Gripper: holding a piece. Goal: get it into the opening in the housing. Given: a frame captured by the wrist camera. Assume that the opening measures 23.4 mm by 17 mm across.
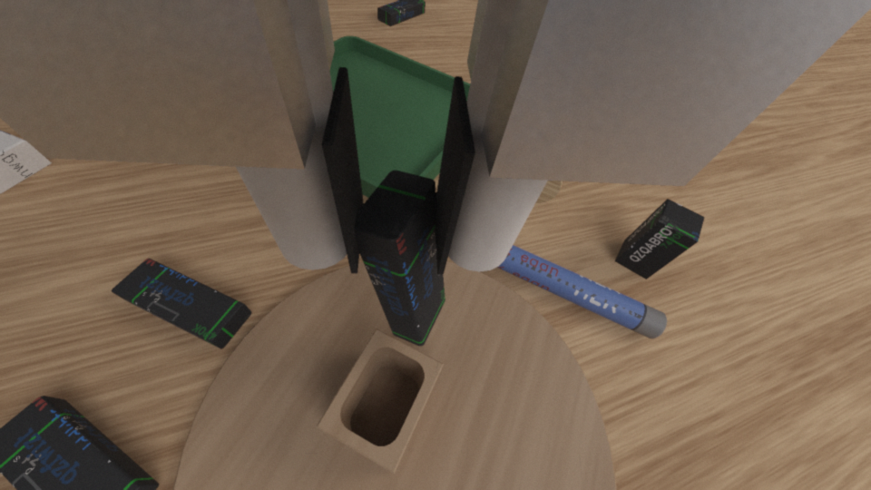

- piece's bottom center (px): (419, 315)
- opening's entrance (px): (384, 392)
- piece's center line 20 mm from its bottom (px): (410, 277)
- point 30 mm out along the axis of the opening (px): (380, 366)
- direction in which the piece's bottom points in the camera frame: [0.07, 0.62, 0.78]
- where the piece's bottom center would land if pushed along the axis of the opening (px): (417, 328)
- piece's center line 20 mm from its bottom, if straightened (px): (425, 283)

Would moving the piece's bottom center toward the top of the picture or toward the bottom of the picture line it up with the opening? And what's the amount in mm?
18.7 mm down

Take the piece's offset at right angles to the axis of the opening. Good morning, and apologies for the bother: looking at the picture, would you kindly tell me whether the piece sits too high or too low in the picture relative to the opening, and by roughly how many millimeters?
Too high, by 18.7 mm

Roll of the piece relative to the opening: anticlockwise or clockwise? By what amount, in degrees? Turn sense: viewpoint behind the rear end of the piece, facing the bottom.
1.1° anticlockwise

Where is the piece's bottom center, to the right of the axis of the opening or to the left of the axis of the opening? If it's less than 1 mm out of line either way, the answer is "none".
right

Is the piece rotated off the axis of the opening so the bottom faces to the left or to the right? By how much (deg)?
9.8° right

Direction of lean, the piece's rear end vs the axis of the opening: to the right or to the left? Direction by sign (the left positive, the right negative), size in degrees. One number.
9.8

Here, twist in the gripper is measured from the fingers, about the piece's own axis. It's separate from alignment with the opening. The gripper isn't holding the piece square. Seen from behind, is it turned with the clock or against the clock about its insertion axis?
It's turned with the clock.
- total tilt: 10.9°
